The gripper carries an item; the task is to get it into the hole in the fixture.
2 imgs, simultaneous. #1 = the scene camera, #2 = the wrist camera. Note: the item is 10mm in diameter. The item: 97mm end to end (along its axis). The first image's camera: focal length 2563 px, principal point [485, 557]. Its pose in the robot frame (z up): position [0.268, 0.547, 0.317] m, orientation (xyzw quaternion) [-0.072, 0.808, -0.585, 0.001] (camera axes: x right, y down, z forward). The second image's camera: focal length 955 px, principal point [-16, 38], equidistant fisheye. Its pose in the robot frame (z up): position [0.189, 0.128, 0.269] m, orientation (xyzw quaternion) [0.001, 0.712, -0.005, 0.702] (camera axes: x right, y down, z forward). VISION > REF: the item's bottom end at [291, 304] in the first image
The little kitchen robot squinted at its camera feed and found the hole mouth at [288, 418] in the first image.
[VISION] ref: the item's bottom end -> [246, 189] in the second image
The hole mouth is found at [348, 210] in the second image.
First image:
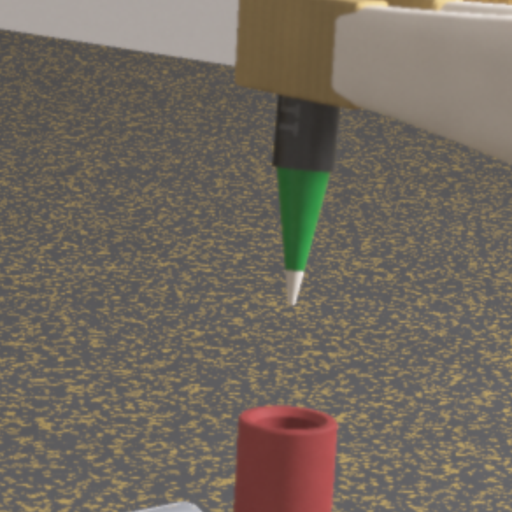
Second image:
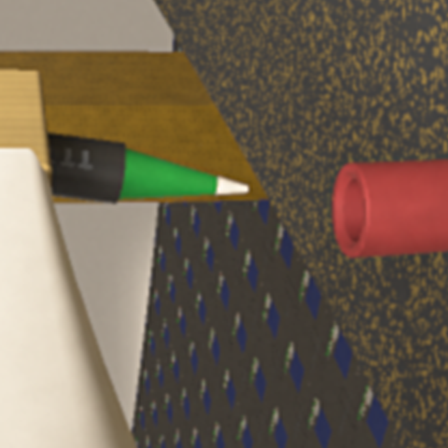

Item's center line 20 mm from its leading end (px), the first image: [302, 178]
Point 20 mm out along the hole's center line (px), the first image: [295, 296]
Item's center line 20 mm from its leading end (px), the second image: [128, 174]
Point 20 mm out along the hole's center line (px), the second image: [235, 214]
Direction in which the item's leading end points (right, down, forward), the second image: [0.99, 0.14, 0.02]
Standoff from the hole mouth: 18 mm
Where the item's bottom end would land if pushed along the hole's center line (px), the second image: [346, 185]
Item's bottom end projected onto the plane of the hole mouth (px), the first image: [285, 411]
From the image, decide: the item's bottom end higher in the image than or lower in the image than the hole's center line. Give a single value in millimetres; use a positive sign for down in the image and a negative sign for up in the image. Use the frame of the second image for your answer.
-4
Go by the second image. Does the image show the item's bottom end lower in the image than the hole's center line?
No
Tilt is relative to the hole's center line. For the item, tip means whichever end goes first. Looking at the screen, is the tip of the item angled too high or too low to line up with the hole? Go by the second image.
Too low
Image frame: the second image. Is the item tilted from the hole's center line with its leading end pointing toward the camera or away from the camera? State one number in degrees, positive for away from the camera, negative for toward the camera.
1.5
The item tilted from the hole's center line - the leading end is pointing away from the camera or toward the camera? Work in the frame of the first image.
Toward
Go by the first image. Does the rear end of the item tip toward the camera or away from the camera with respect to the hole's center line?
Away
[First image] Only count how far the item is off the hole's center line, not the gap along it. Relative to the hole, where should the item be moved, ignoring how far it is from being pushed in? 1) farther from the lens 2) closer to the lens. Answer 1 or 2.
2
